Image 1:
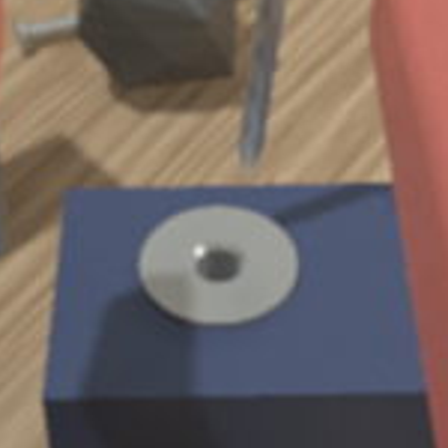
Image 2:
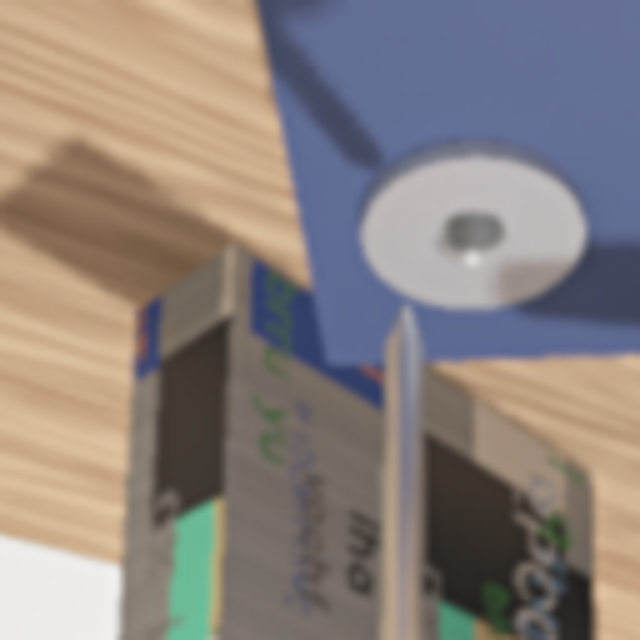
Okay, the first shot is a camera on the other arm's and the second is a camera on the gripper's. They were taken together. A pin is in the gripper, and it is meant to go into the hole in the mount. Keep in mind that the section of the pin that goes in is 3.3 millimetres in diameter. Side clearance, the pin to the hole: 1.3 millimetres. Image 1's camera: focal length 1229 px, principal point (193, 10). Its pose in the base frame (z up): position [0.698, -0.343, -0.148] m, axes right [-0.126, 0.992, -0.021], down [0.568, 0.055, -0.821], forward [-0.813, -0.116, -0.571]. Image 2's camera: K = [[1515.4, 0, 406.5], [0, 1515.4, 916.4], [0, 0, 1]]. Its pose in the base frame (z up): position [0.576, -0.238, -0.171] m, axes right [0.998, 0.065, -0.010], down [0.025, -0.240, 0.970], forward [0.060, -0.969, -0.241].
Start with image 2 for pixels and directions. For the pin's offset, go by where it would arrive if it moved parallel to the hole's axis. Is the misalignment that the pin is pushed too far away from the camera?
No
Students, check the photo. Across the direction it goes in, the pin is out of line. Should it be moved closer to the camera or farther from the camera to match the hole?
Farther
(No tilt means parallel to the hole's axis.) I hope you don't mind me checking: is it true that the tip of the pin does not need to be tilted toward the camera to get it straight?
No
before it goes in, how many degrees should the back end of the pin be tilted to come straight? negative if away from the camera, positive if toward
-6°
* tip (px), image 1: (246, 174)
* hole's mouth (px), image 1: (218, 261)
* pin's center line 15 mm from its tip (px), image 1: (260, 82)
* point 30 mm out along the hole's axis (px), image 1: (215, 75)
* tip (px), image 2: (405, 305)
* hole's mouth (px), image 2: (473, 238)
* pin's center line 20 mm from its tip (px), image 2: (402, 499)
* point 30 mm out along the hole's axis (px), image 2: (473, 539)
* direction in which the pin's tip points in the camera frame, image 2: [0.01, -0.94, 0.35]
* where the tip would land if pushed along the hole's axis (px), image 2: (406, 212)
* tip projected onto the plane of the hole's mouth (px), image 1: (246, 228)
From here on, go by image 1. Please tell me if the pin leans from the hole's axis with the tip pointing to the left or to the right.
left
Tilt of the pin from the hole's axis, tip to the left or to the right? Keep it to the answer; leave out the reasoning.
left
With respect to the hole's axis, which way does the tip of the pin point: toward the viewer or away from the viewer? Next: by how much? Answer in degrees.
0 degrees
